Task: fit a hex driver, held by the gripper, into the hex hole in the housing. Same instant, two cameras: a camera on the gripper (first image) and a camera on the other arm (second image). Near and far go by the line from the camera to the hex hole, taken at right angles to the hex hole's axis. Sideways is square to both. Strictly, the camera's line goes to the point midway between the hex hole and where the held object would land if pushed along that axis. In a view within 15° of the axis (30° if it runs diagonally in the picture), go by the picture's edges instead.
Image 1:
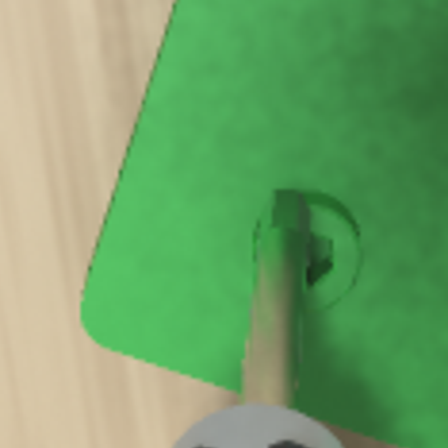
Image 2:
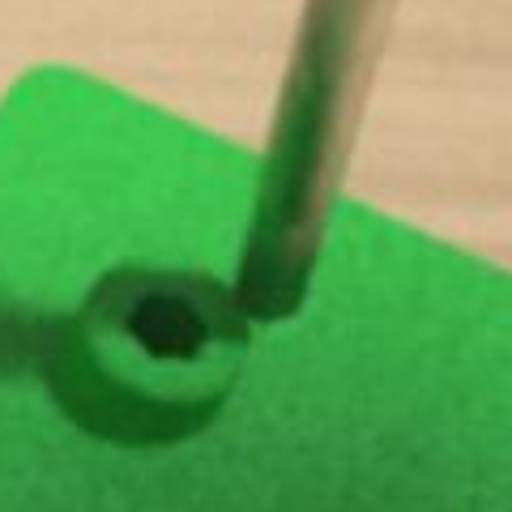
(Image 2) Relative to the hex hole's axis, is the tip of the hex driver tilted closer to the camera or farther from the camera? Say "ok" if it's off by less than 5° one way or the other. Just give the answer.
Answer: ok

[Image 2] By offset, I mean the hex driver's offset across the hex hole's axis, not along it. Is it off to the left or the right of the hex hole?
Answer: right

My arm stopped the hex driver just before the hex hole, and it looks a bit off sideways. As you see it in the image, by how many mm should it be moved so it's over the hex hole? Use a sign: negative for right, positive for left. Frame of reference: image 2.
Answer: +4.2 mm

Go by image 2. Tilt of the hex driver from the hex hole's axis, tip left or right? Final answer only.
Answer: right

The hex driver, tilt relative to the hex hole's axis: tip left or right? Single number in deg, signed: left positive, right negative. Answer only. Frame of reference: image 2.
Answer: -8

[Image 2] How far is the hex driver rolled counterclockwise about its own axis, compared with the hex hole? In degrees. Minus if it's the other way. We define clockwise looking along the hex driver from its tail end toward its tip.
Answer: 18

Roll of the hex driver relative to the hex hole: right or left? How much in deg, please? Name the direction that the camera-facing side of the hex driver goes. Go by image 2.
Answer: 18° right

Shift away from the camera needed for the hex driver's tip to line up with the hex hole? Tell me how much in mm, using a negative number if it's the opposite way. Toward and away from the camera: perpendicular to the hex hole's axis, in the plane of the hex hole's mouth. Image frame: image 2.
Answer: -3.7

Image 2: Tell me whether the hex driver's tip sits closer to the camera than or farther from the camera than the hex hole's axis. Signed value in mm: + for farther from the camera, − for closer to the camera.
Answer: 3.7
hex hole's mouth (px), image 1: (307, 259)
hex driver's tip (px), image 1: (286, 209)
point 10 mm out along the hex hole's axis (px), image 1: (309, 288)
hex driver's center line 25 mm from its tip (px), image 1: (276, 318)
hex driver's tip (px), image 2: (265, 296)
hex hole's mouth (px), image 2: (169, 323)
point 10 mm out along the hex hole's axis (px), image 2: (216, 233)
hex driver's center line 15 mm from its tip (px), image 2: (310, 139)
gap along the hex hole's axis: 1.7 mm
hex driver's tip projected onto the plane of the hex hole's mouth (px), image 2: (257, 311)
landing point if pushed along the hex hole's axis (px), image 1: (286, 205)

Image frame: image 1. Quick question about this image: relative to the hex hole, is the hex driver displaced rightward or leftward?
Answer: It's displaced leftward.

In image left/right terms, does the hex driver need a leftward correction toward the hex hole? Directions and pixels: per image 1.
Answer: No

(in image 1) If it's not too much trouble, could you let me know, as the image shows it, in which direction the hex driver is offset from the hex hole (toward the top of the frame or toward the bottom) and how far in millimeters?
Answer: Toward the top of the frame, 5.2 mm

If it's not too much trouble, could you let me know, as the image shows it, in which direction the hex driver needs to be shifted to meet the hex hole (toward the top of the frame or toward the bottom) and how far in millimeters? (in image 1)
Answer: Toward the bottom of the frame, 5.2 mm
